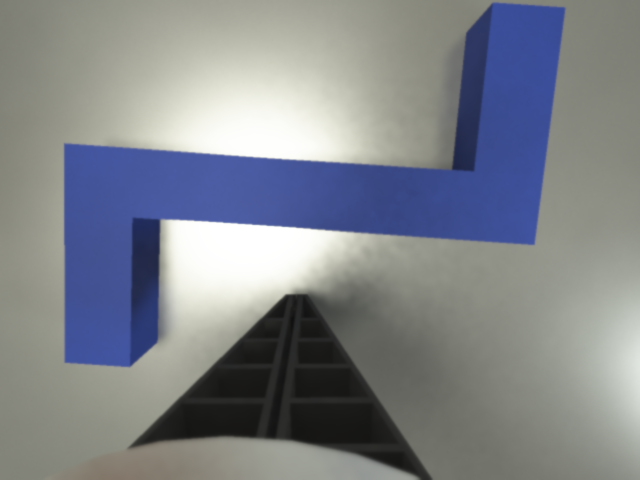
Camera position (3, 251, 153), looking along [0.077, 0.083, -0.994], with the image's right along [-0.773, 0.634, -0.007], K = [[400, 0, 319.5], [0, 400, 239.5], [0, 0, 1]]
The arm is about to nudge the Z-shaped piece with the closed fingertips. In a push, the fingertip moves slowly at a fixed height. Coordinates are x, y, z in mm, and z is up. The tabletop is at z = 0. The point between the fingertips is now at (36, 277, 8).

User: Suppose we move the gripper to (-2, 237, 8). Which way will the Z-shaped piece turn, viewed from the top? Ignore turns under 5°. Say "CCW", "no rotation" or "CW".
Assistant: no rotation

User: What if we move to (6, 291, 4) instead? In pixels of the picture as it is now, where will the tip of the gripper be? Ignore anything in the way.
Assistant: (382, 282)

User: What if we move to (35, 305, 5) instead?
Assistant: (347, 357)

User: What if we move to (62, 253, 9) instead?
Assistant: (202, 302)
